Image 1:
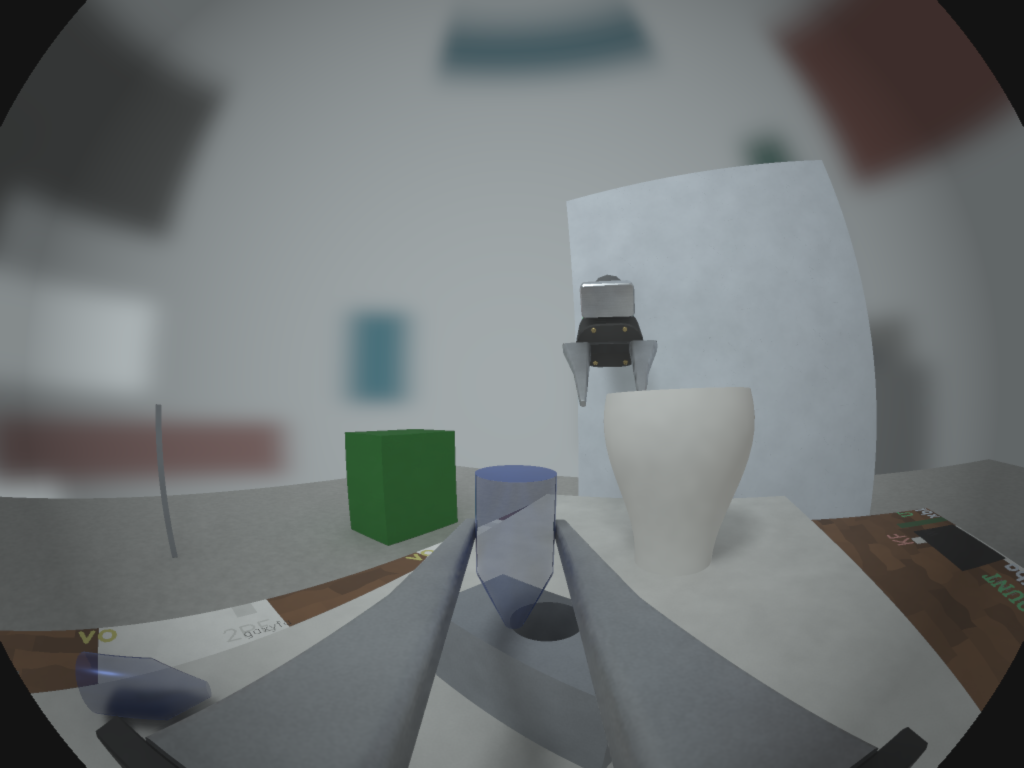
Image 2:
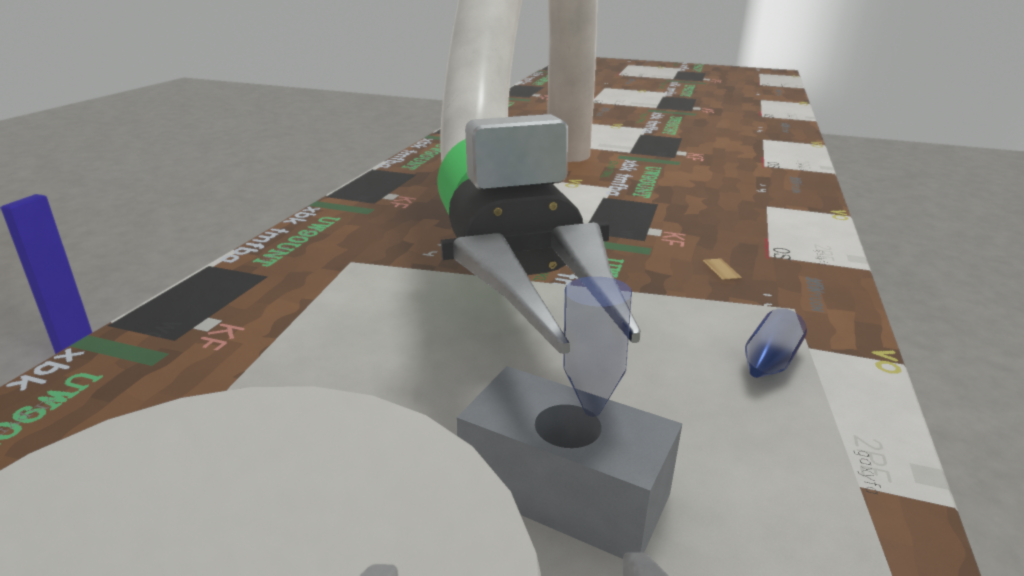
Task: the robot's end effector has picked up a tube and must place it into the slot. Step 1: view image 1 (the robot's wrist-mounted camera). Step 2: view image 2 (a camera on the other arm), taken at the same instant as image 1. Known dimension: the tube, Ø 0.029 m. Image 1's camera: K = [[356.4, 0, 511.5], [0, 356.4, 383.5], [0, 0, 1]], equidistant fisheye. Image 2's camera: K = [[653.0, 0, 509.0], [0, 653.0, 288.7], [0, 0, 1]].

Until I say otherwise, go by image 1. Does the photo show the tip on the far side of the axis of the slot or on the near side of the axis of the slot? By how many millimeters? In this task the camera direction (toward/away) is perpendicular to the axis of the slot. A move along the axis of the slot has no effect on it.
Near side, 5.2 mm
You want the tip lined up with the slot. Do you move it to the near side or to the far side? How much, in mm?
Far side, 5.2 mm
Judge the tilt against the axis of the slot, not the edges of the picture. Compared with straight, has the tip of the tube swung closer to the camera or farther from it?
farther
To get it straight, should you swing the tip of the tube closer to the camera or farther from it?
closer
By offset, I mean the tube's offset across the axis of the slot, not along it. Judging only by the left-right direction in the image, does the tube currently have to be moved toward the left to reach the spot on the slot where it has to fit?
No
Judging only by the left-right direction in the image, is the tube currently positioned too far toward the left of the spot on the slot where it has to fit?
Yes
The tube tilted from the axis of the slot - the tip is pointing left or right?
Left
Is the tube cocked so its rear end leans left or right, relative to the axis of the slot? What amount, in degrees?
Right, 1.6°
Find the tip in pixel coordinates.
(513, 623)
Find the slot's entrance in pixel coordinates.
(547, 620)
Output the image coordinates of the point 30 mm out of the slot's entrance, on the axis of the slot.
(548, 558)
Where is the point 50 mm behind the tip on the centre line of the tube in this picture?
(515, 512)
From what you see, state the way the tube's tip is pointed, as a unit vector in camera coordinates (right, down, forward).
[-0.01, 1.00, -0.04]
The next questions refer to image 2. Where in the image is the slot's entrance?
(568, 425)
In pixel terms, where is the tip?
(592, 412)
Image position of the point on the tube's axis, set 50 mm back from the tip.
(596, 320)
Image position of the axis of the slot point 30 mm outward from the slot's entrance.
(571, 372)
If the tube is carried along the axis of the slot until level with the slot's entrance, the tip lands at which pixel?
(592, 414)
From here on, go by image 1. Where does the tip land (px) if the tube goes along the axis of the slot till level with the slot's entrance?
(514, 627)
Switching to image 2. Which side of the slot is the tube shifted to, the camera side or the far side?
The far side, 9.6 mm.
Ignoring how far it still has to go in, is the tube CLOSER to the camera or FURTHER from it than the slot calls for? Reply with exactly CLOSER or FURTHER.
FURTHER
